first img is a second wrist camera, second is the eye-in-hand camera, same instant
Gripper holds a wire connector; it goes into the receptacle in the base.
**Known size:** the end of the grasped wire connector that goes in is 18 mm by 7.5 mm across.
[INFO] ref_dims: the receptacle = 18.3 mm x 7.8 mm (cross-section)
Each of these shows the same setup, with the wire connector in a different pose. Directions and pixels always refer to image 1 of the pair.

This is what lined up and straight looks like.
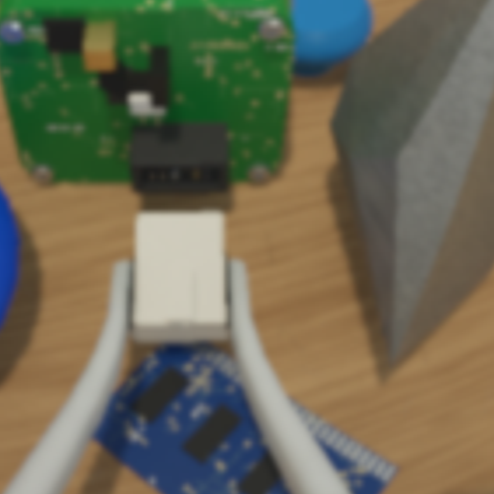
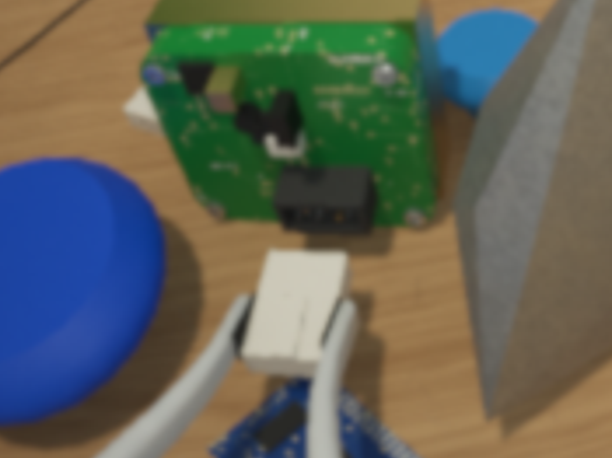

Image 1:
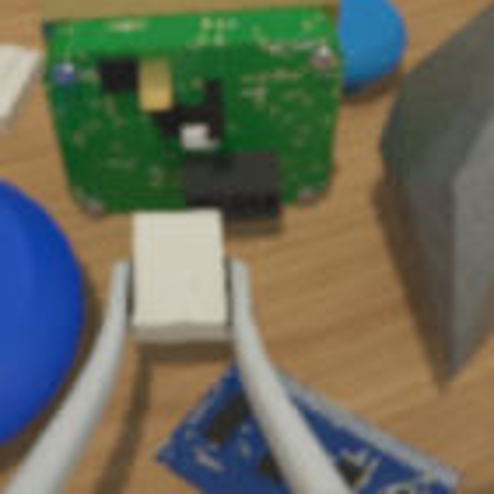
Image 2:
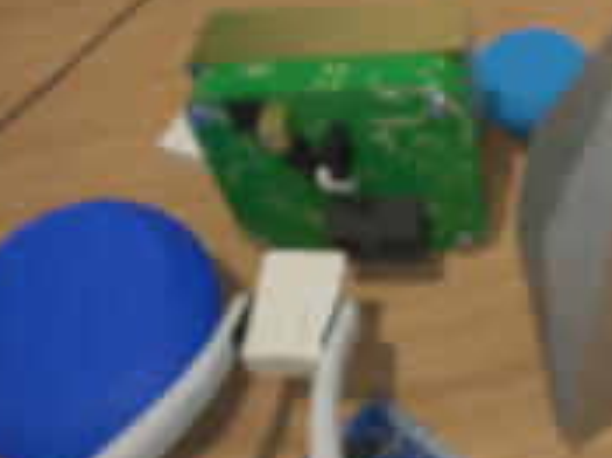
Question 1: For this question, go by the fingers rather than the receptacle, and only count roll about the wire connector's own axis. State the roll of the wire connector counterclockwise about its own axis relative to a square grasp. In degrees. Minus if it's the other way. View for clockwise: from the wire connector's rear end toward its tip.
0
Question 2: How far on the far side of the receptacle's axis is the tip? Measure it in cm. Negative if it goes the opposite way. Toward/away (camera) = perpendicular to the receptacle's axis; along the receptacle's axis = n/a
-0.8
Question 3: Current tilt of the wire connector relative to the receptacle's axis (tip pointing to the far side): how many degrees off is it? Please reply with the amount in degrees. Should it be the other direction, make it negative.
0
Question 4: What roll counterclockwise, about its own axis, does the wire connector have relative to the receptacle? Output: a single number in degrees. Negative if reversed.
-2
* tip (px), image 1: [177, 222]
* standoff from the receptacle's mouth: 0.8 cm
